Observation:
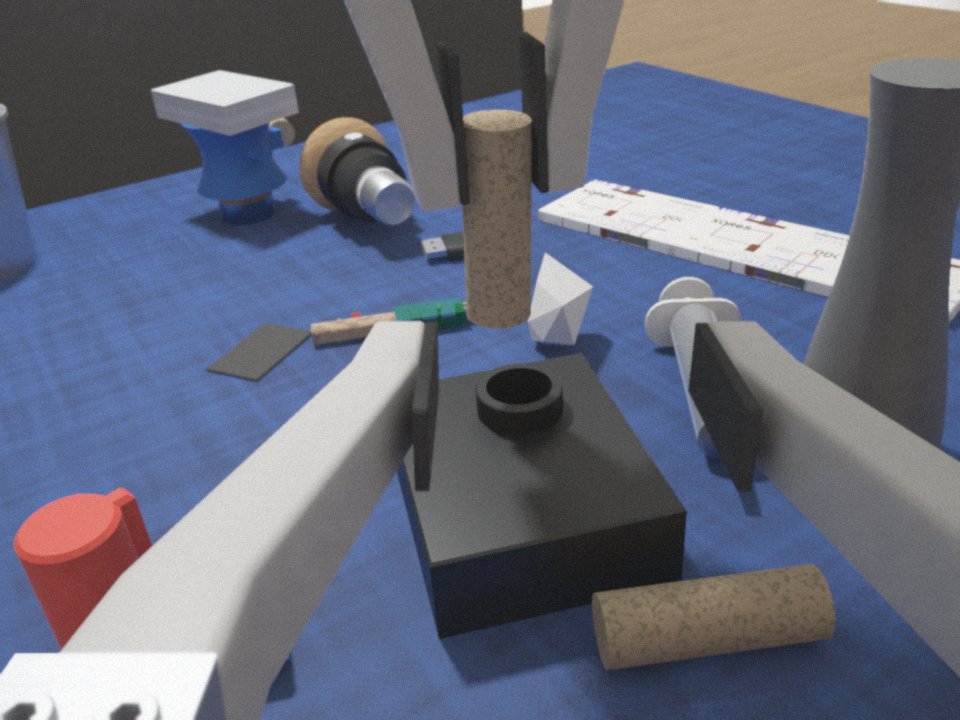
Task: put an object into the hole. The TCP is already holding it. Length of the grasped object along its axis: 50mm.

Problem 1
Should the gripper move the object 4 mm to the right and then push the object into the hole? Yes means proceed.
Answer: No. Tilt the object's tail end 2° to the left, pivoting on its tip. Then make that move, and push it straight in.
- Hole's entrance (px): (519, 385)
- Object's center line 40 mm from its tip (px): (496, 162)
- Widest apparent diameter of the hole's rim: 66 px
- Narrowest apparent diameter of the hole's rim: 37 px
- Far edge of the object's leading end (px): (498, 297)
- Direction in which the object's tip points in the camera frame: [0.03, 0.85, 0.53]
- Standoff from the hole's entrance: 23 mm
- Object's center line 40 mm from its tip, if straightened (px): (489, 162)
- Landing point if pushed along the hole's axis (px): (503, 387)
